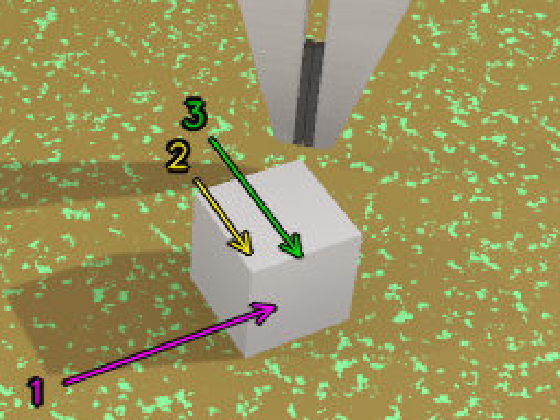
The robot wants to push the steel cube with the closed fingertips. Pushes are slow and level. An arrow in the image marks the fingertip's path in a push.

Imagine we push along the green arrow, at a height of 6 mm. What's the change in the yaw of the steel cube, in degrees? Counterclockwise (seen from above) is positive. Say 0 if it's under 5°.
-33
